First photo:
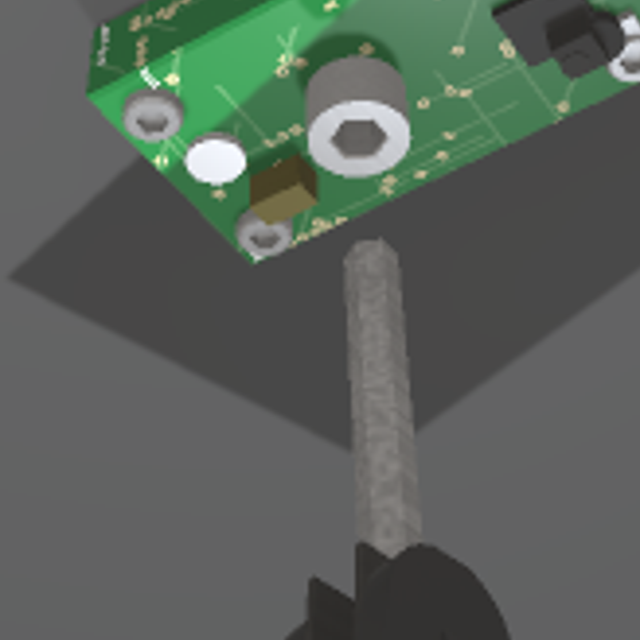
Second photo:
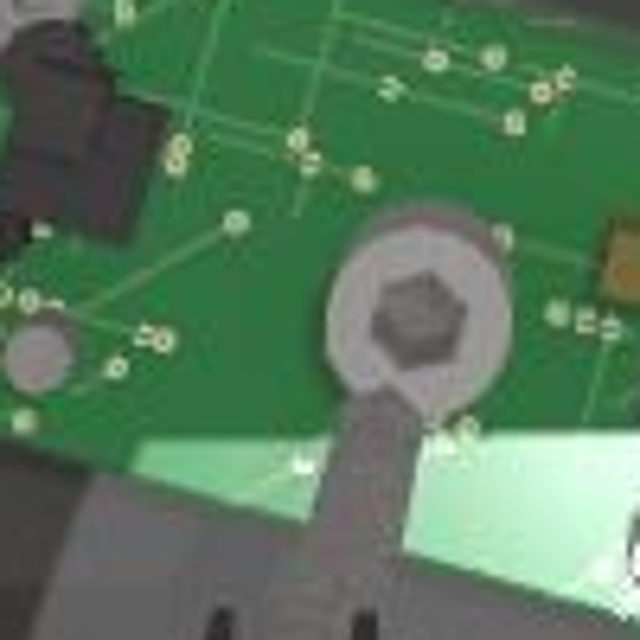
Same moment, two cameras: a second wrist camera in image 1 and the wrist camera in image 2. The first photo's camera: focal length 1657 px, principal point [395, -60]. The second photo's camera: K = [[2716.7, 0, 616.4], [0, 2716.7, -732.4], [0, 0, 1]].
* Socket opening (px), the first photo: [359, 139]
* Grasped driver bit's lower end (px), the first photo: [370, 254]
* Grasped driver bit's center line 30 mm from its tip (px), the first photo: [387, 502]
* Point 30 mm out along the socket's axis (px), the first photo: [375, 351]
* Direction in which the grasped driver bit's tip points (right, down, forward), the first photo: [-0.06, -0.56, 0.82]
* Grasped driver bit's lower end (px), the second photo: [380, 432]
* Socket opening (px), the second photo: [418, 323]
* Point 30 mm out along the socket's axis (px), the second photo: [385, 493]
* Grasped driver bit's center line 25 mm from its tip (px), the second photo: [332, 626]
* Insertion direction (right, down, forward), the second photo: [-0.02, 0.10, 1.00]
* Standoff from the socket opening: 18.5 mm
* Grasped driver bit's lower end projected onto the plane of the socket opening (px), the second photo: [401, 334]
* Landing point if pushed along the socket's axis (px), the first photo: [361, 131]

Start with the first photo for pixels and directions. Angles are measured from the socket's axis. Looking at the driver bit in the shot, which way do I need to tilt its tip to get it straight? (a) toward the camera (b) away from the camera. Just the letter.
a

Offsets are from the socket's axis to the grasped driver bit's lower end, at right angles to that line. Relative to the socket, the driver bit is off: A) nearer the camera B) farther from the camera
A

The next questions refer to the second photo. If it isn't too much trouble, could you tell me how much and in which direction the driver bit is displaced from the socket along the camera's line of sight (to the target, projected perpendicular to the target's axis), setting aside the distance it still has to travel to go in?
0.8 mm away from the camera

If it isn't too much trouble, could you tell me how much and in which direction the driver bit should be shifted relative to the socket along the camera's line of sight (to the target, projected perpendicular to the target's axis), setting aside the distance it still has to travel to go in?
0.8 mm toward the camera
